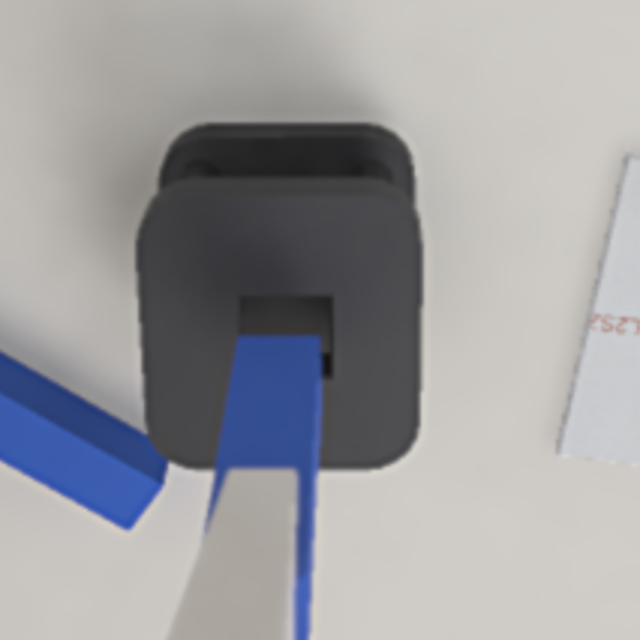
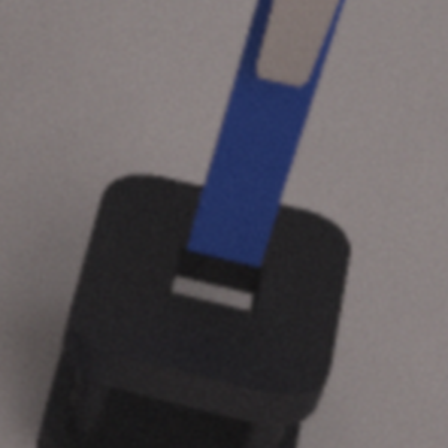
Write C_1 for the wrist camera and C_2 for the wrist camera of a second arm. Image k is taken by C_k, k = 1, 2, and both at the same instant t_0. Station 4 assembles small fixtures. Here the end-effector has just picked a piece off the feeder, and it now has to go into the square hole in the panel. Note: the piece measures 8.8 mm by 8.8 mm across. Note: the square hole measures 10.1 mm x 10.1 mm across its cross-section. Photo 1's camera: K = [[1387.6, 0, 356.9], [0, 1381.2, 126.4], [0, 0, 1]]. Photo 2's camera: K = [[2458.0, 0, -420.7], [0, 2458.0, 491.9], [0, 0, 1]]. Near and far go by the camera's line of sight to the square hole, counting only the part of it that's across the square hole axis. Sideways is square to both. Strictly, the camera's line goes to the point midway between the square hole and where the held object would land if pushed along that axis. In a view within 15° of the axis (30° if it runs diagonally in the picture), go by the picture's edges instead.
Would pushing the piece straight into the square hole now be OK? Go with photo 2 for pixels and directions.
Yes. It's lined up and straight, so slide it straight in.
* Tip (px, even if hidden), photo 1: (280, 371)
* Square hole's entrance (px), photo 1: (285, 337)
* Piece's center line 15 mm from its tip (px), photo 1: (272, 445)
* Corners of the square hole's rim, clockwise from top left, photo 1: (240, 297), (329, 297), (330, 376), (242, 376)
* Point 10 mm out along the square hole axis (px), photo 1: (281, 382)
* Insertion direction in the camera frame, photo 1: [0.00, -0.33, 0.94]
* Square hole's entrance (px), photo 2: (217, 280)
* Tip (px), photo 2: (227, 237)
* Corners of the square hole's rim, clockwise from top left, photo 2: (183, 245), (262, 263), (251, 315), (170, 296)
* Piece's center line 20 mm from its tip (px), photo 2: (266, 109)
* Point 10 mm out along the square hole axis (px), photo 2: (235, 220)
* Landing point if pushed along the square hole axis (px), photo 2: (214, 280)
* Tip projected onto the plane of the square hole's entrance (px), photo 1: (283, 339)

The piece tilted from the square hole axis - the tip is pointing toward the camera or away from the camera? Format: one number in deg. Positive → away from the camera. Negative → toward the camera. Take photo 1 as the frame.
1
